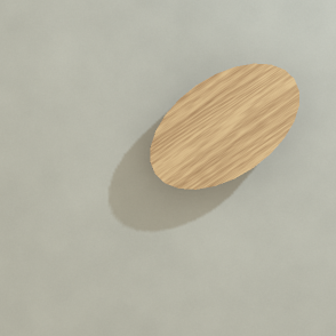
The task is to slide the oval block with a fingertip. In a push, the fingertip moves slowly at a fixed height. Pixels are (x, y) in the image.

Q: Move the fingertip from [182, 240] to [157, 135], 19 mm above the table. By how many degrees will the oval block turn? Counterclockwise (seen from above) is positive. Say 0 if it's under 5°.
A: -35
